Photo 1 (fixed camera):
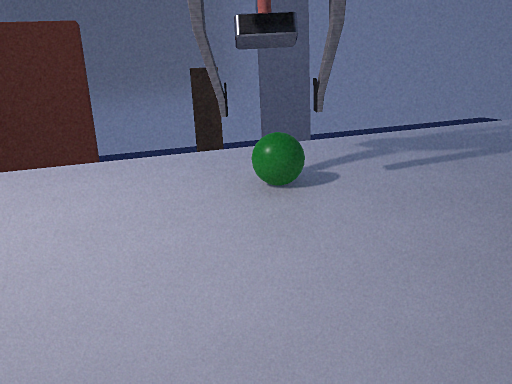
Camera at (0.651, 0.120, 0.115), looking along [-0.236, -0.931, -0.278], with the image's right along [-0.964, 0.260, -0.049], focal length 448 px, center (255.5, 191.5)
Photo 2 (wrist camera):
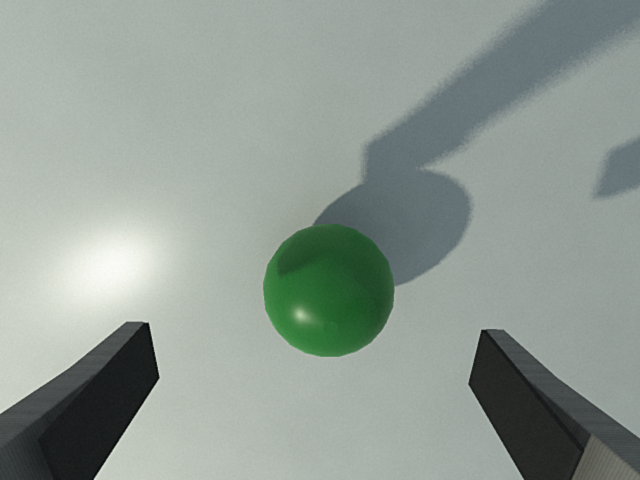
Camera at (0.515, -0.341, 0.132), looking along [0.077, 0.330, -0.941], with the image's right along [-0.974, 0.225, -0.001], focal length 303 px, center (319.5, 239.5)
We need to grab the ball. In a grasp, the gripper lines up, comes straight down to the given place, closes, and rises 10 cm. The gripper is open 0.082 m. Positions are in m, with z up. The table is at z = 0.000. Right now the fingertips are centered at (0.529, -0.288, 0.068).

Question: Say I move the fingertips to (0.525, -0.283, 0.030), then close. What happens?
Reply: It's held firmly, and lifts cleanly.

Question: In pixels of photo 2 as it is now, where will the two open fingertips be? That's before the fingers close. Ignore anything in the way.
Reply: (222, 292) and (437, 297)

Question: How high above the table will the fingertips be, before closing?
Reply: 0.030 m

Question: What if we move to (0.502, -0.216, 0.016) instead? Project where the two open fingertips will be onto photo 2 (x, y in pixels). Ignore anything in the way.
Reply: (319, 385) and (486, 388)

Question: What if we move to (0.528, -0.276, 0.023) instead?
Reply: (226, 299) and (426, 304)
